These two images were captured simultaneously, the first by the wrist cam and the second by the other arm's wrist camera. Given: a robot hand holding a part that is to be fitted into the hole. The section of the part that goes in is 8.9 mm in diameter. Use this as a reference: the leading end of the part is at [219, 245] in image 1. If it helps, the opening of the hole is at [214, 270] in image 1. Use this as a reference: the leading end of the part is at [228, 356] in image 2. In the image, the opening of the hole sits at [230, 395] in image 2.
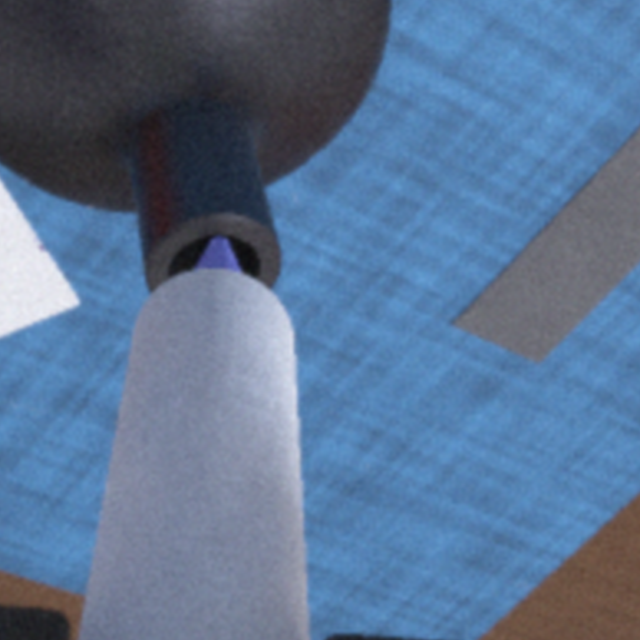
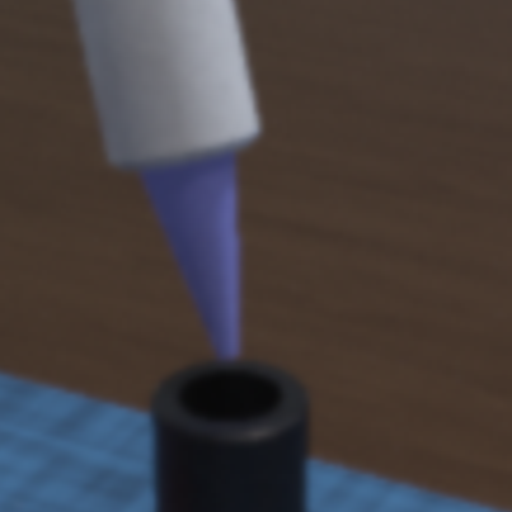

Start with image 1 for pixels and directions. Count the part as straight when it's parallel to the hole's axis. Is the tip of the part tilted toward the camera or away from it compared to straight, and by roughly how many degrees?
Away from the camera, 20.1°

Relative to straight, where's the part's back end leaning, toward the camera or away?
It's leaning toward the camera.

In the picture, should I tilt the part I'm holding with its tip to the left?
Yes

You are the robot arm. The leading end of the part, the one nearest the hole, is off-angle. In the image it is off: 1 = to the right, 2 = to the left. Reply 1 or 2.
1

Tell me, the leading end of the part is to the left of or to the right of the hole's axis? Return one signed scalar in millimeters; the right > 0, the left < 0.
1

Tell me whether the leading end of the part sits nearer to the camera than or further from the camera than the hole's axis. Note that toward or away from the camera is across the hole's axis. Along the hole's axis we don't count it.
nearer

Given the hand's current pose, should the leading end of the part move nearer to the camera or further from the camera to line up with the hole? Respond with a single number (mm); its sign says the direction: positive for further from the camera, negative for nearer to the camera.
4
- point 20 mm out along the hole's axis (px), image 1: [245, 431]
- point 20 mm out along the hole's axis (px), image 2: [226, 190]
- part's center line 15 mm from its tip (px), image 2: [194, 194]
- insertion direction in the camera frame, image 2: [-0.01, 0.89, 0.46]
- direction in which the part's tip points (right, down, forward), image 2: [0.20, 0.97, 0.17]
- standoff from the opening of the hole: 1 mm
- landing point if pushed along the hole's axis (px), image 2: [228, 370]
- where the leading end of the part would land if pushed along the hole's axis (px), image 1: [217, 235]

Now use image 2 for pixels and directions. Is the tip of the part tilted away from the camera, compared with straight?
No

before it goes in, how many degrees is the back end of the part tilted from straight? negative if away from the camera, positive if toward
-18.2°
